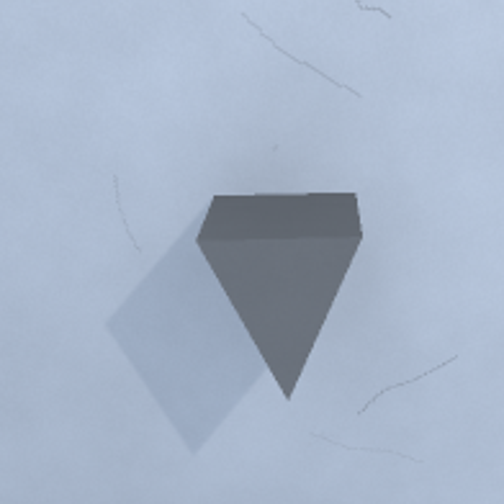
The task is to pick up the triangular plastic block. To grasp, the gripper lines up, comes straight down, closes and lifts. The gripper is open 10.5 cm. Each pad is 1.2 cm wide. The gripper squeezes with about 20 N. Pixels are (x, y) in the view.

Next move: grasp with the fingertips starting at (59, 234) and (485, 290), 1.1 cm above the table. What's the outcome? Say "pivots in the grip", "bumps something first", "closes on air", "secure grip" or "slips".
secure grip
